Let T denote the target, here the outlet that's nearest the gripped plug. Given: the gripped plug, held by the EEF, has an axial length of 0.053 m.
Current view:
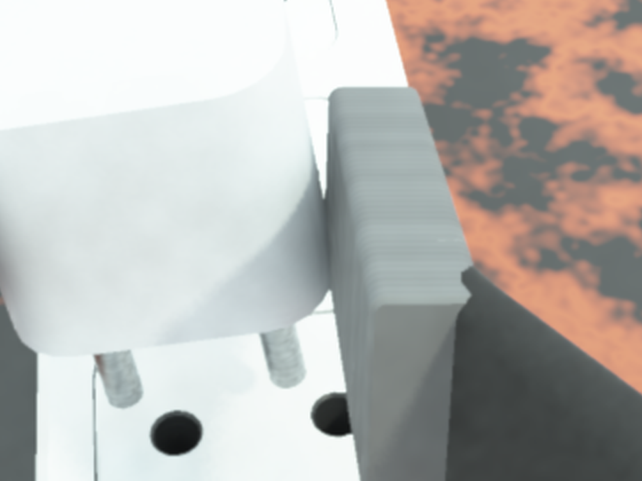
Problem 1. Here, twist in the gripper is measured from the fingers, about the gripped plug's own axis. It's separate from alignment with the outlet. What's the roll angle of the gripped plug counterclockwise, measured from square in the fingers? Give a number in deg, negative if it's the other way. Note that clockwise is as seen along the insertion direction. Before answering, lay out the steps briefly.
Across its lower end, its midline runs from (108, 398) to (306, 373)
Square in the fingers, that would run from (108, 399) to (306, 373)
So it's rolled about 1° clockwise
Answer: -1
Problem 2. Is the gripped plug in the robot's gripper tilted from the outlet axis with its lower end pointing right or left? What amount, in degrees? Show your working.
Lower end at (206, 386)
50 mm back along its center line: (109, 48)
If it were straight, that would be at (159, 61)
The difference has a component of 48.9 px left
At about 10.41 px/mm, that's 48.9 / 10.41 = 4.7 mm
Its rear end leans asin(4.7 / 50) = 5° that way, so its lower end points right
Answer: Right, 5°
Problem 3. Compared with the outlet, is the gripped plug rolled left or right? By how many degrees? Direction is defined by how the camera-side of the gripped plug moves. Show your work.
Across its lower end, its midline runs from (108, 398) to (306, 373)
Matched to the outlet, that would run from (108, 403) to (305, 368)
So it's rolled about 4° left
Answer: Left, 4°
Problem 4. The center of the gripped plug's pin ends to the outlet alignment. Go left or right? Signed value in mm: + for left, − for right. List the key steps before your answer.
Lower end at (206, 386), outlet at (256, 423)
Gap along the axis ≈ 6.7 mm
Pushed straight in, it lands at (212, 421)
Its miss has a component of 44.2 px left
Scale that way ≈ 8.51 px/mm
Offset = 44.2 / 8.51 = 5.2 mm
Answer: -5.2
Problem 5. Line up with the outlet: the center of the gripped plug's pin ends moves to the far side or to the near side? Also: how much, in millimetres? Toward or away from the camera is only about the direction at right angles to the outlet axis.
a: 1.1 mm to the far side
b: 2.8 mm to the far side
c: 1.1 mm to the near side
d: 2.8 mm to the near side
c
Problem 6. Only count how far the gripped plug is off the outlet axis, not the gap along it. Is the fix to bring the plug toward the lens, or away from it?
Toward the lens, 1.1 mm.
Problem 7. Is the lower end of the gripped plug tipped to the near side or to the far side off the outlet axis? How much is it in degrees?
Near side, 4°
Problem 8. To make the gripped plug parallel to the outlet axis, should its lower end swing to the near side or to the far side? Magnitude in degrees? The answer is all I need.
Far side, 4°
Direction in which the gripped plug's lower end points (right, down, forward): [0.19, 0.80, 0.56]
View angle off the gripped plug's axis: 41°
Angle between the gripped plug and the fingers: 76°
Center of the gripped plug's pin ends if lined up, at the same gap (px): (252, 388)
